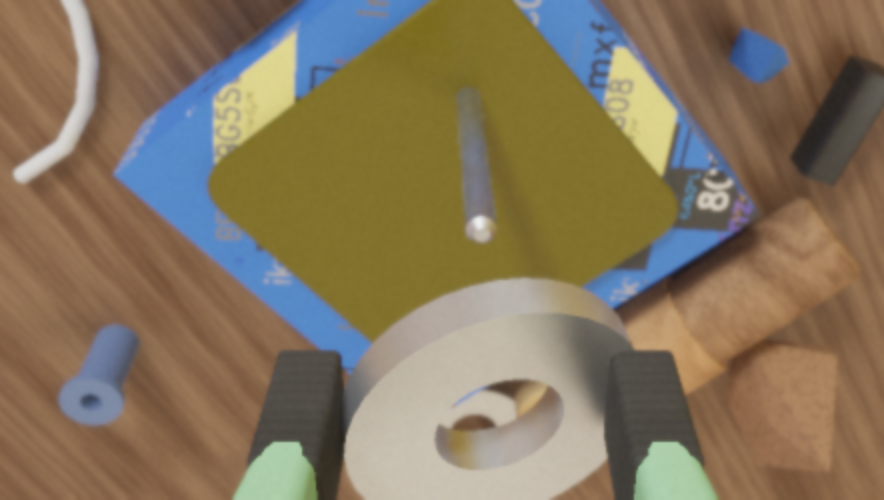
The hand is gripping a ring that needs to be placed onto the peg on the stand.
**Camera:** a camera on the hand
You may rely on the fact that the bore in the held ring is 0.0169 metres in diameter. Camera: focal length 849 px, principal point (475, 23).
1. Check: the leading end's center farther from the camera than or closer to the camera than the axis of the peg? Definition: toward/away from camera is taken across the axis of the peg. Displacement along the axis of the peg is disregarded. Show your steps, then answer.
Leading end at (488, 387), peg at (481, 234)
Gap along the axis ≈ 53.6 mm
Pushed straight on, it lands at (469, 161)
Its miss has a component of 73.9 px closer to the camera
Scale that way ≈ 4.3 px/mm
Offset = 73.9 / 4.3 = 17.2 mm
Answer: closer
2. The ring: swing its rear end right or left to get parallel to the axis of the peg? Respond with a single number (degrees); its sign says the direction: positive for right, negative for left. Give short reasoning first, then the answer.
Leading end at (488, 387)
10 mm back along its center line: (509, 456)
If it were straight, that would be at (494, 453)
The difference has a component of 14.7 px right
At about 8.28 px/mm, that's 14.7 / 8.28 = 1.8 mm
Its rear end leans asin(1.8 / 10) = 10° that way, so its leading end points left
Answer: -10
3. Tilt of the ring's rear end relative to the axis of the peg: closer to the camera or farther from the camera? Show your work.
If it were straight, the ring would be seen about 47° from end-on
It's seen about 54° from end-on
Its rear end leans 54 - 47 = 7° farther from the camera, so its leading end points closer to the camera
Answer: farther
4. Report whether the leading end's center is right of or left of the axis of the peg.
left
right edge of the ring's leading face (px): (627, 351)
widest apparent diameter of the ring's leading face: 298 px
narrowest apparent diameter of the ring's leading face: 190 px
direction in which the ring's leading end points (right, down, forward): [-0.24, -0.47, 0.85]
